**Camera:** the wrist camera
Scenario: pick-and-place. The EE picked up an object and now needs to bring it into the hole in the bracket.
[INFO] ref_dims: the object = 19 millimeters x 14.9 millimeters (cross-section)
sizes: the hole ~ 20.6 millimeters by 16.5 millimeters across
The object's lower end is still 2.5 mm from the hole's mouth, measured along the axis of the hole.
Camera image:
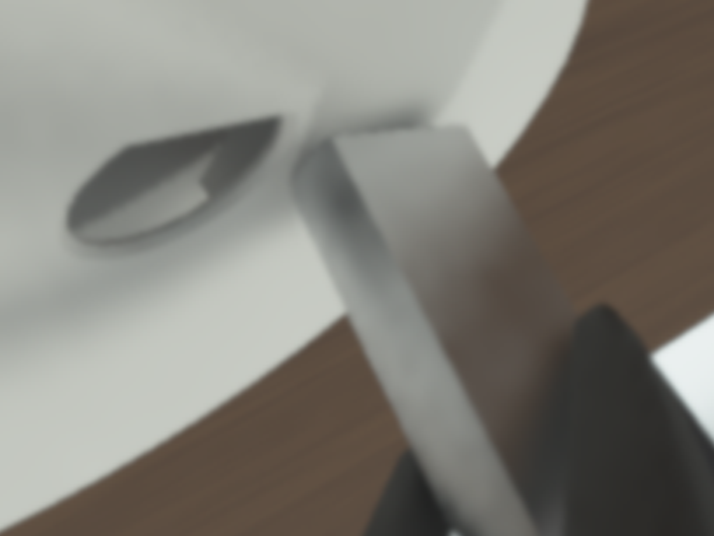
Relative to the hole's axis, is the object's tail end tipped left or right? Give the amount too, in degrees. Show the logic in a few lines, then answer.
Leading end at [380, 162]
30 mm back along its center line: [514, 411]
If it were straight, that would be at [553, 403]
The difference has a component of 39.5 px left
At about 10.82 px/mm, that's 39.5 / 10.82 = 3.7 mm
Its tail end leans asin(3.7 / 30) = 7° that way, so its leading end points right
So: Left, 7°
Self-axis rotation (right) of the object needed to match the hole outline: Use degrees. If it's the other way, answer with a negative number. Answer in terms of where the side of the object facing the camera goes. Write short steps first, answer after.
Across its leading end, its midline runs from [296, 172] to [458, 154]
Matched to the hole, that would run from [300, 164] to [453, 160]
So it's rolled about 7° left
So: +7
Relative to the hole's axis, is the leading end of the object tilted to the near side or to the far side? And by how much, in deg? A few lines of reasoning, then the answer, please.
If it were straight, the object would be seen about 70° from end-on
It's seen about 59° from end-on
Its tail end leans 70 - 59 = 11° to the near side, so its leading end points to the far side
So: Far side, 11°
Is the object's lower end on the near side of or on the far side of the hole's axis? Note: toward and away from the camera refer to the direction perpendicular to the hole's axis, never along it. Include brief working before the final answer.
Leading end at [380, 162], hole at [183, 179]
Gap along the axis ≈ 2.5 mm
Pushed straight in, it lands at [367, 144]
Its miss has a component of 71.3 px to the far side
Scale that way ≈ 4.15 px/mm
Offset = 71.3 / 4.15 = 17.2 mm
So: Far side
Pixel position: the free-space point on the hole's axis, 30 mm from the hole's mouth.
[372, 462]
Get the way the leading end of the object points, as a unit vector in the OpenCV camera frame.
[-0.48, -0.76, 0.45]
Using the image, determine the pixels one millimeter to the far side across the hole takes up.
4.9
